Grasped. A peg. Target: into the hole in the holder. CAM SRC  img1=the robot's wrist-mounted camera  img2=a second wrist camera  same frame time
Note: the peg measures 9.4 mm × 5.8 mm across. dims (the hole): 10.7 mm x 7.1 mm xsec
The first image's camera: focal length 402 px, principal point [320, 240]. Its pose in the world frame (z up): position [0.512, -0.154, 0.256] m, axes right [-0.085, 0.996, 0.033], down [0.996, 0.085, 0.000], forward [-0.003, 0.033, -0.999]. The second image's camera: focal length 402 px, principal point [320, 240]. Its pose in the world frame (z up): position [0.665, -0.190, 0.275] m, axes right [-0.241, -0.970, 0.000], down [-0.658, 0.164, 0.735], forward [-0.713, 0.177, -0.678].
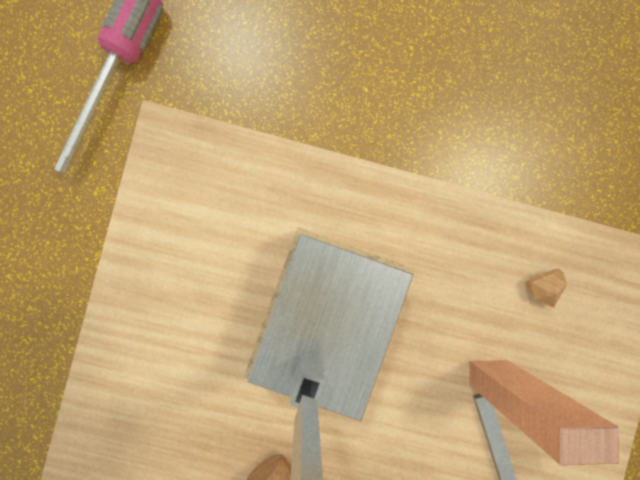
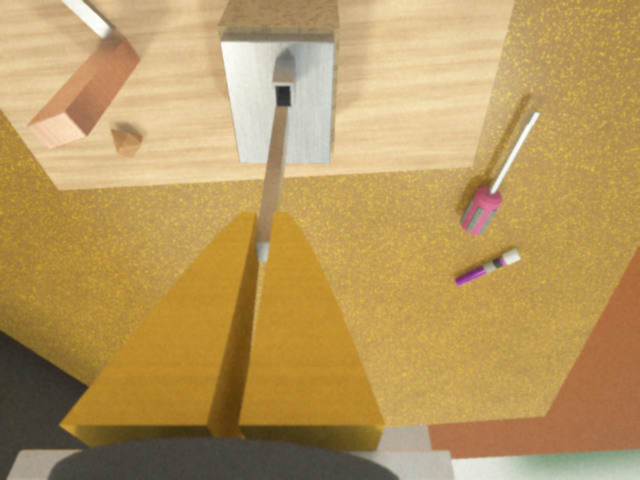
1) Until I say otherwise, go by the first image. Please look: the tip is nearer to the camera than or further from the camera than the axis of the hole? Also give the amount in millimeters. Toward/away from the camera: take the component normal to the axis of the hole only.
0.5 mm nearer
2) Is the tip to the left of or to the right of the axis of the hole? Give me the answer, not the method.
Left
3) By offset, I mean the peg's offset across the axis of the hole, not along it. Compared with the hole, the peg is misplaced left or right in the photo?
Left
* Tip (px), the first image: [305, 409]
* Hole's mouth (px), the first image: [307, 392]
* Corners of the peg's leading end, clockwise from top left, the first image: [302, 394], [317, 399], [309, 423], [294, 419]
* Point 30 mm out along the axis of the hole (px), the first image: [307, 426]
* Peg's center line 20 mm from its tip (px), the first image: [305, 435]
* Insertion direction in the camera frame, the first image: [-0.03, 0.00, 1.00]
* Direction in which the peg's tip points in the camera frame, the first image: [-0.03, 0.00, 1.00]
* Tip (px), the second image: [282, 115]
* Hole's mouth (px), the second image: [283, 96]
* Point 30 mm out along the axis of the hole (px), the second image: [278, 130]
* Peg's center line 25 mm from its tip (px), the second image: [278, 147]
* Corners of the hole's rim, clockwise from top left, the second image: [275, 86], [289, 86], [290, 106], [276, 106]
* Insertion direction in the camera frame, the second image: [0.00, -0.74, 0.68]
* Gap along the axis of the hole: 17.5 mm
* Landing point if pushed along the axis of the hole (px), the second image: [284, 97]
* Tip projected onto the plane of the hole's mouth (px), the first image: [305, 391]
